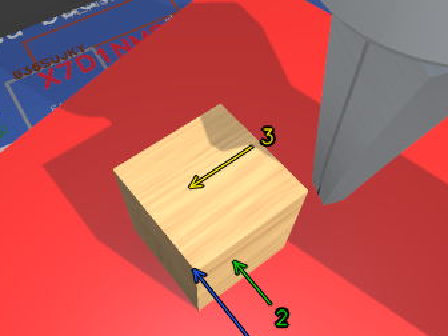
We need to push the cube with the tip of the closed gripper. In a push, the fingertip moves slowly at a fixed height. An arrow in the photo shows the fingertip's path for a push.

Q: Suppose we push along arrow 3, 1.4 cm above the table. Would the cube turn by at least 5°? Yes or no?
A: Yes
